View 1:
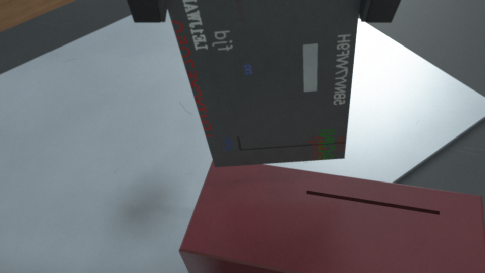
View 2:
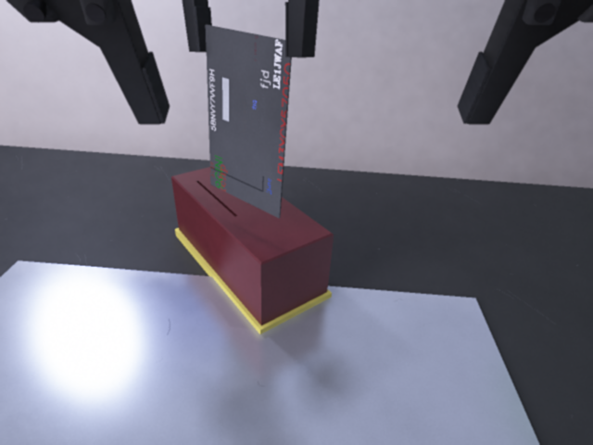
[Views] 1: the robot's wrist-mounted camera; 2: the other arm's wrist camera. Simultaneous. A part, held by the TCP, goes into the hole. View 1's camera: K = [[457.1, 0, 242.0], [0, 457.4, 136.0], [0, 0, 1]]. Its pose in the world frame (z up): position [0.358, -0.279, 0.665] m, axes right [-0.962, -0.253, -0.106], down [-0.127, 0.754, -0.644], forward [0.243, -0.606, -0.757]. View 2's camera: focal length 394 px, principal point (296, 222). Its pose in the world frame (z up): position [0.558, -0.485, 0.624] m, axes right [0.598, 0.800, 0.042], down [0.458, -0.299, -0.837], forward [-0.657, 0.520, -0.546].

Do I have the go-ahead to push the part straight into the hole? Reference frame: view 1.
No. Swing the part's back end 3° away from the viewer, pivoting on its tip. Twist it 15° clockwise, as seen from its back end. Shift the part 38.9 mm to the right and 5.1 mm toward the viewer. Then slide it straight in.
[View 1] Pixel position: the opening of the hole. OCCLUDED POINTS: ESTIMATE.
(370, 202)
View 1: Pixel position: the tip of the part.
(278, 162)
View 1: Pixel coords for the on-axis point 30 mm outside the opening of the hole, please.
(379, 159)
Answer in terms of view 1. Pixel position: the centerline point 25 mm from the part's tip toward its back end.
(275, 125)
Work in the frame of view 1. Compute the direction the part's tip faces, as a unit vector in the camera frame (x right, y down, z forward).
[0.12, 0.60, 0.79]
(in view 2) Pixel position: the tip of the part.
(243, 200)
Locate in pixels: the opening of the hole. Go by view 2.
(215, 197)
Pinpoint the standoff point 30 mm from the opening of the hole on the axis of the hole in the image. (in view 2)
(211, 154)
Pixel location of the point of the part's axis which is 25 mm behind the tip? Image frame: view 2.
(244, 158)
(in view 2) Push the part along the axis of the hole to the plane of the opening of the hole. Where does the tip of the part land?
(244, 225)
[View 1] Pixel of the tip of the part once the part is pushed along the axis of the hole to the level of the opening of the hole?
(280, 185)
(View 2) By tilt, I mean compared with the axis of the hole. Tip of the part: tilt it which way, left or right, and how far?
3° to the right
